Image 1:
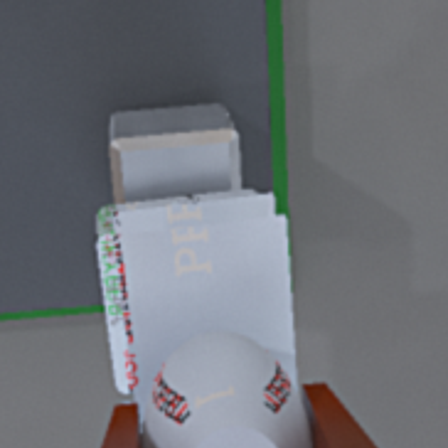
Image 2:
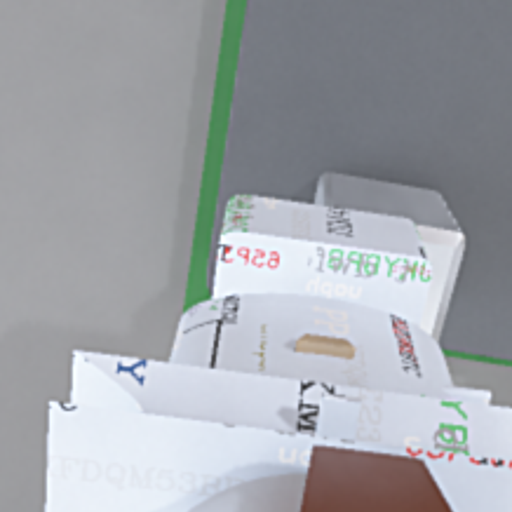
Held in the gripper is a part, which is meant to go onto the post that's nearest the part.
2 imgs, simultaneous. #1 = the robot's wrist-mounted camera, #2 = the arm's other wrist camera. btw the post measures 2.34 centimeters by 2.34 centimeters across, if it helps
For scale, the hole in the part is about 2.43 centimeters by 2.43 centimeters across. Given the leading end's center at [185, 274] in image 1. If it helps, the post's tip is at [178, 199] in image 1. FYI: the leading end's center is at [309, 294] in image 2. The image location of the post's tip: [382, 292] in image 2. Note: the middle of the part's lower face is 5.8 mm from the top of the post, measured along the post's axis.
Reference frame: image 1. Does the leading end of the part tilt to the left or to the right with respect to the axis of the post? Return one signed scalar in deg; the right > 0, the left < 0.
-1
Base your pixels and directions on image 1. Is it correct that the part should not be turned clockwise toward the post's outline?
No
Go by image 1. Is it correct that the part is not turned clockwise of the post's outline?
Yes
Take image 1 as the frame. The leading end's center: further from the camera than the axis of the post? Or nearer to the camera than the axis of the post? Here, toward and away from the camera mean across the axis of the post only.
further
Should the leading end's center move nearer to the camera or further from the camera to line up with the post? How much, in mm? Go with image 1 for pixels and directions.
nearer, 12 mm
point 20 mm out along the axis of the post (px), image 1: [184, 231]
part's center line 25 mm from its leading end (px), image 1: [196, 324]
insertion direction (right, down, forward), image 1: [-0.02, -0.39, 0.92]
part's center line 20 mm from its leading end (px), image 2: [312, 350]
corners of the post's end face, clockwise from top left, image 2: [335, 225], [456, 246], [426, 355], [312, 337]
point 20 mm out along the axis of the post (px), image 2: [395, 344]
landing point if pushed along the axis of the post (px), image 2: [308, 280]
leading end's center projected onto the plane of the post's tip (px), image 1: [183, 264]
